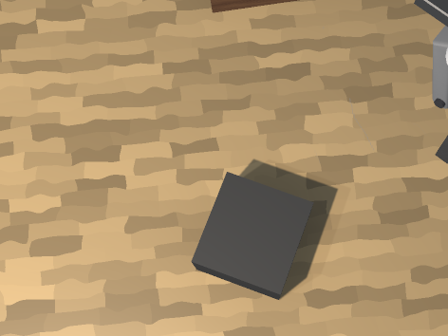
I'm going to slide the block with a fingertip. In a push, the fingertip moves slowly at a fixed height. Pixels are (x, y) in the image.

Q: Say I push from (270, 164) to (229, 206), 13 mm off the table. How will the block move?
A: It slides, and turns counterclockwise by about 25° (seen from above).
